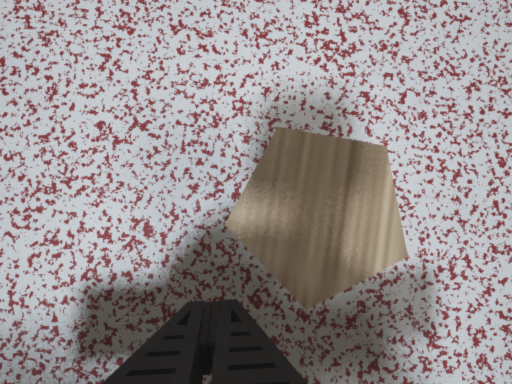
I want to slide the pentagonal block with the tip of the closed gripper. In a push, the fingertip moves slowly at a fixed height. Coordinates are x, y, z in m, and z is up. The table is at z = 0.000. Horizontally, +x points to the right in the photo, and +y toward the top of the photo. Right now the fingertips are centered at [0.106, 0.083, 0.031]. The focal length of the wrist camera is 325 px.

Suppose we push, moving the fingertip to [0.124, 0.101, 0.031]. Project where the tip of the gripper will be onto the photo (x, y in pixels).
[279, 245]

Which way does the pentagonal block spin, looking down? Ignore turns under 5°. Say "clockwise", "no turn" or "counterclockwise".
no turn

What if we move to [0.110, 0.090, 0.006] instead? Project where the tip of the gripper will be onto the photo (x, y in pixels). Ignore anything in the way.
[232, 275]

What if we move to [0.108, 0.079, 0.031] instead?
[218, 327]

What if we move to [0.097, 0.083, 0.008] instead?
[192, 297]
